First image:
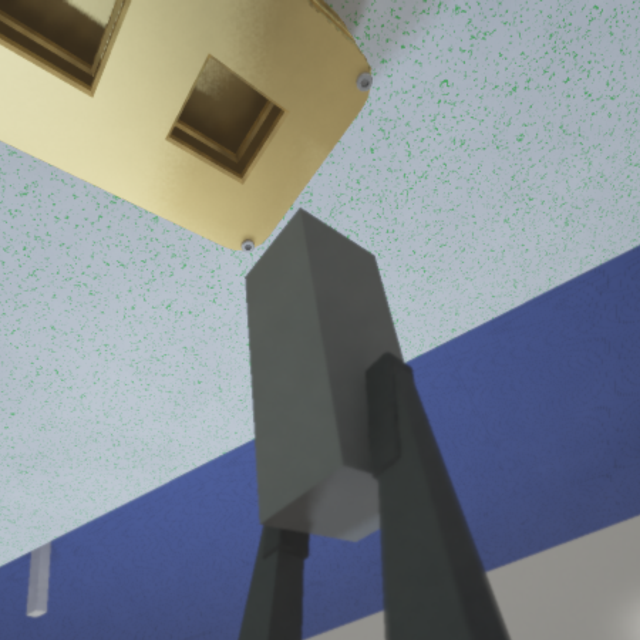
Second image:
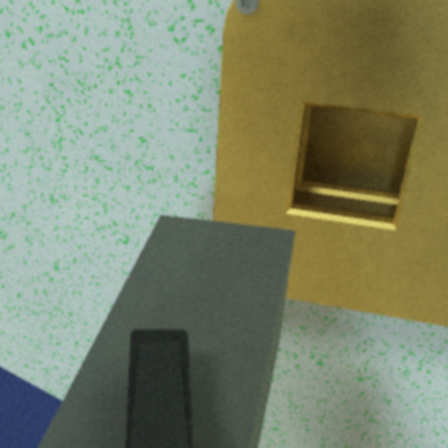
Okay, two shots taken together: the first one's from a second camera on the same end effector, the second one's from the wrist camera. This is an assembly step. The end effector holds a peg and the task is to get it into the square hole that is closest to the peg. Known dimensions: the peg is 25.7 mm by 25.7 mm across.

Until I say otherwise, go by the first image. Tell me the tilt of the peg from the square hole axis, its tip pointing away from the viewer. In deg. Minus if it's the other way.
1
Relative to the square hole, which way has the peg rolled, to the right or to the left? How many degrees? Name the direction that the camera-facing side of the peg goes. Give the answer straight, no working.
0°
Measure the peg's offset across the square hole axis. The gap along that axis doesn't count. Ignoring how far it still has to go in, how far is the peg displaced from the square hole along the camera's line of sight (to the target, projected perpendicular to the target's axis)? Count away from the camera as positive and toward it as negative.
+12.6 mm
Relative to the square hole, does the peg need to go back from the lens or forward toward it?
Forward toward the lens, 12.6 mm.
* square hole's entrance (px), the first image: (227, 125)
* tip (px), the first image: (309, 266)
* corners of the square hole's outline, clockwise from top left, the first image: (210, 58), (285, 113), (242, 181), (169, 138)
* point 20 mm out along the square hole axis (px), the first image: (236, 159)
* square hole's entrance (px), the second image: (349, 168)
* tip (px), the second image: (222, 283)
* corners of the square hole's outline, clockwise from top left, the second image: (303, 106), (417, 120), (392, 225), (289, 210)
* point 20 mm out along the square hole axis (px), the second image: (337, 205)
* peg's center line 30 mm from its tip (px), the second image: (193, 369)
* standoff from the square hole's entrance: 58.2 mm
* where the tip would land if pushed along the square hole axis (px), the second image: (280, 160)
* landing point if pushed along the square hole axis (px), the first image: (273, 153)
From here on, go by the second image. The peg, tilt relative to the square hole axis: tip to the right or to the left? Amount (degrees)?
left, 4°
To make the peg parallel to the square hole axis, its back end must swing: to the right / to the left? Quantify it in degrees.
left, 4°
